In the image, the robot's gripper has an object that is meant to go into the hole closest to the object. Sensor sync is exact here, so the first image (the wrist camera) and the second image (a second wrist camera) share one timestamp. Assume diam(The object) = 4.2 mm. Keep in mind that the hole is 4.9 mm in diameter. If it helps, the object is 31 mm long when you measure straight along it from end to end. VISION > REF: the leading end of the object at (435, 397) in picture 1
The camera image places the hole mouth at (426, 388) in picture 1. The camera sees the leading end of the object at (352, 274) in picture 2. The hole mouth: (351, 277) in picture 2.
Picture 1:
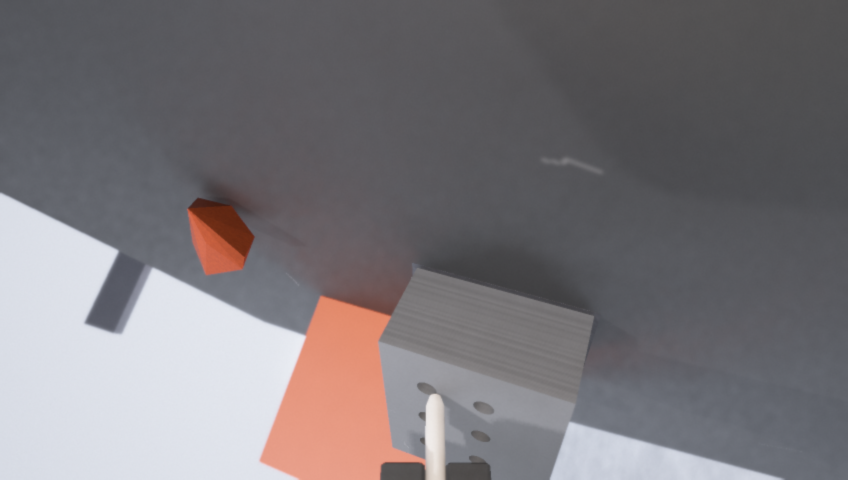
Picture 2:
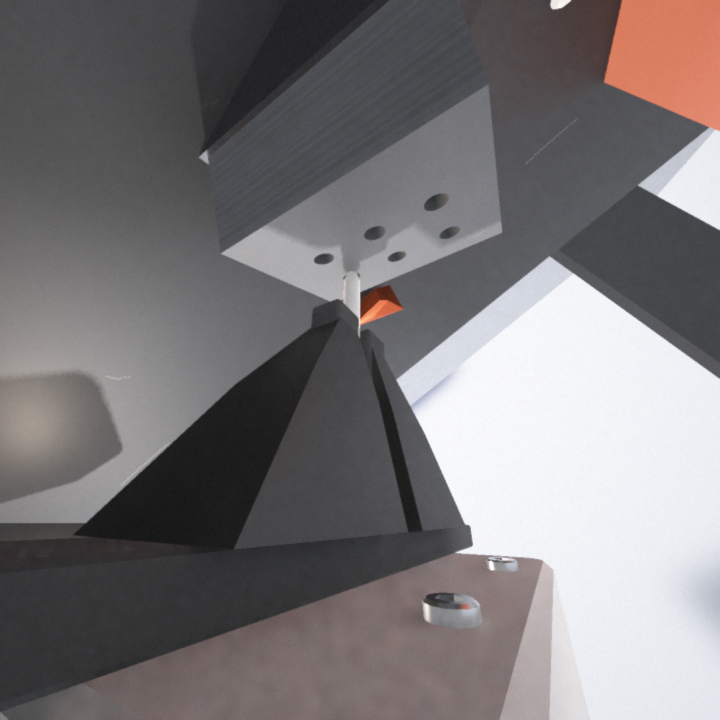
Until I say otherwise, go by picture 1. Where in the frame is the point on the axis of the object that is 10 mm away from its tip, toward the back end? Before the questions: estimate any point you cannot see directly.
(435, 438)

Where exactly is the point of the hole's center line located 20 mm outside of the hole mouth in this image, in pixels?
(391, 471)

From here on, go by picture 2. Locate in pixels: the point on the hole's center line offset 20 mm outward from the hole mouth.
(367, 346)

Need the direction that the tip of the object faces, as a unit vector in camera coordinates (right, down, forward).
[0.01, -0.89, 0.46]

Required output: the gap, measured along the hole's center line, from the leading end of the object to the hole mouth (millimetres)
1

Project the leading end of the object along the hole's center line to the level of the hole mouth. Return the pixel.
(351, 272)

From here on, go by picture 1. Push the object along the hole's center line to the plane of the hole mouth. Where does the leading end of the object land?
(436, 394)

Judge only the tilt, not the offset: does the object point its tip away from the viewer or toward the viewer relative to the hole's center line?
Away

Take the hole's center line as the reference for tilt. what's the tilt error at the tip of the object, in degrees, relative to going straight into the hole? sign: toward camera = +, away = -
-7°

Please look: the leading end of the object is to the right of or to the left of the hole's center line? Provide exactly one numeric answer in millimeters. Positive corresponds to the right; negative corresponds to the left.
3

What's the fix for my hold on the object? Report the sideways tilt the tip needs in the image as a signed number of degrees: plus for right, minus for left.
20°

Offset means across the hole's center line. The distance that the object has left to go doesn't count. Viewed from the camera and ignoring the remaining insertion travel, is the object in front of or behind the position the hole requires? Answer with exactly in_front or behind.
behind

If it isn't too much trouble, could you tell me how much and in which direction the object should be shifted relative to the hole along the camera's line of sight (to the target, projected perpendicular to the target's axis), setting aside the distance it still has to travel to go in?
1 mm toward the camera

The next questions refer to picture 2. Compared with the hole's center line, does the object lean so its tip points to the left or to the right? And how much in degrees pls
10° right

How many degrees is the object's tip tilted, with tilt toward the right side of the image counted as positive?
10°
